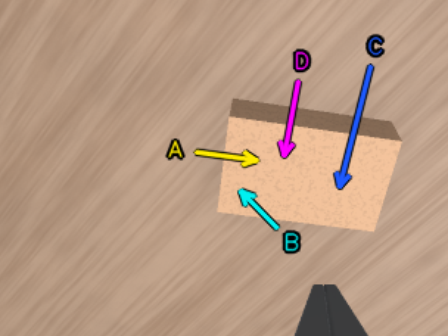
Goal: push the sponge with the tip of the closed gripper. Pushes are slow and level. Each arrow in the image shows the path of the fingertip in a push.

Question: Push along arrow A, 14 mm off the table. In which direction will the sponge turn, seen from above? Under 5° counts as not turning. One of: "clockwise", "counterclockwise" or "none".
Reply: none
